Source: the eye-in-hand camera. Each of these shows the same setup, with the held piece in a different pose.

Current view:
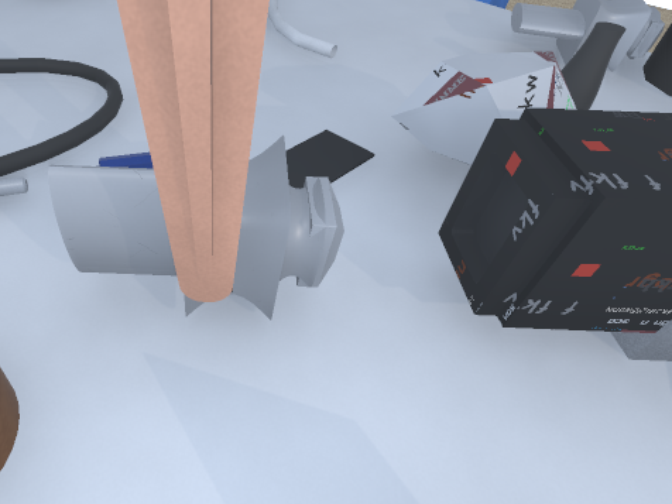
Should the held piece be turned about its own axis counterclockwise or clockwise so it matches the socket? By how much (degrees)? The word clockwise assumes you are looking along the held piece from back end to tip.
4° counterclockwise

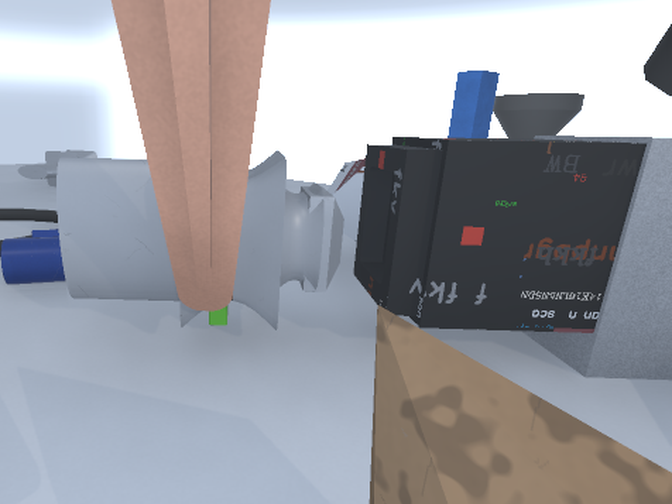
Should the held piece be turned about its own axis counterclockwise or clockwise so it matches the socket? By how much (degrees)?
1° counterclockwise

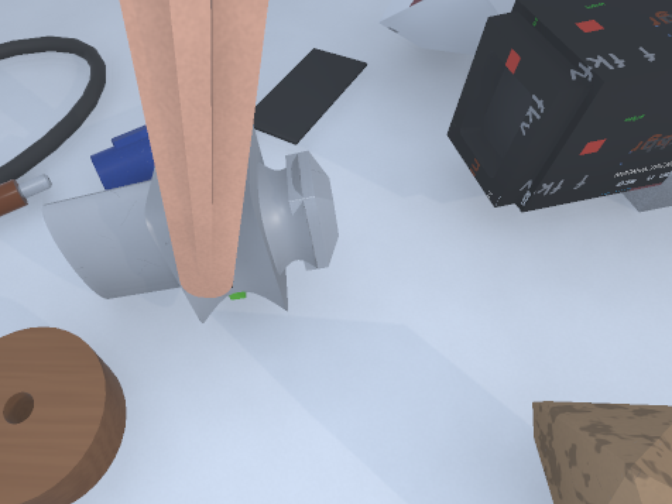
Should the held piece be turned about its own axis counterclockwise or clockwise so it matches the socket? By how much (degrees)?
10° clockwise

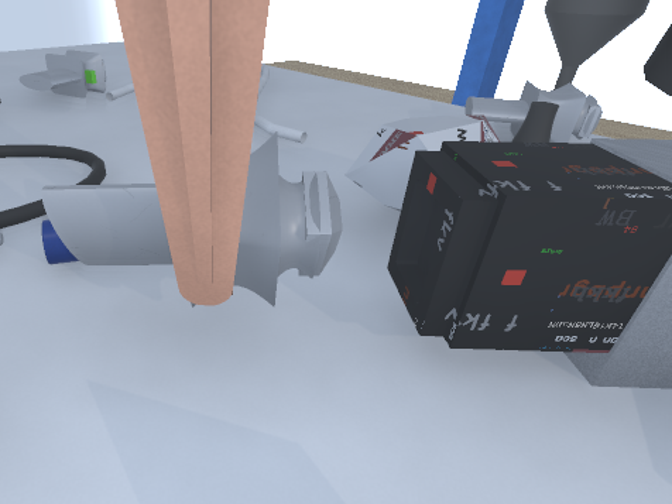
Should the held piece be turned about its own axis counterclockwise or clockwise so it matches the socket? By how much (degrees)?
32° counterclockwise

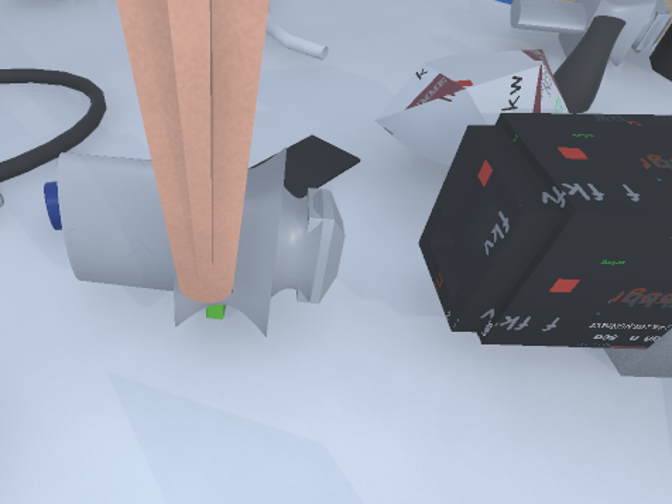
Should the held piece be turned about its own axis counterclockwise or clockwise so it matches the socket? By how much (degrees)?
14° clockwise

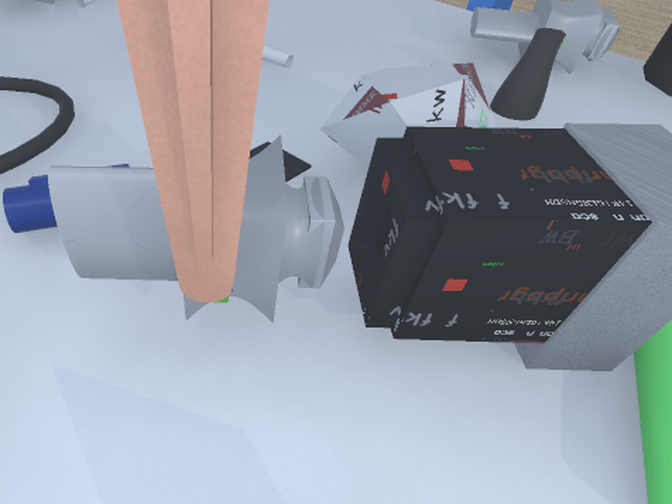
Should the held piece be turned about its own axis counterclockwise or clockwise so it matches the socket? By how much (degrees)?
0°
